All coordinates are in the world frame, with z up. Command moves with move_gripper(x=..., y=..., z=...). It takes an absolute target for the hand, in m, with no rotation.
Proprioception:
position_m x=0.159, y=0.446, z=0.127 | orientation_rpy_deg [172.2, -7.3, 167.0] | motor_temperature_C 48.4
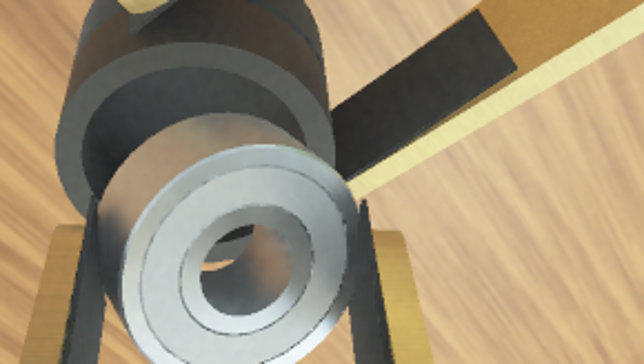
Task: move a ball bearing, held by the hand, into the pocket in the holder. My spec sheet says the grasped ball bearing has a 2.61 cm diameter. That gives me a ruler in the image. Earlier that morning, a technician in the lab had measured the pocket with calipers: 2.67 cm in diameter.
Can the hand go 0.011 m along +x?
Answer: move_gripper(x=0.170, y=0.446, z=0.127)
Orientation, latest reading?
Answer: [172.2, -7.3, 167.0]
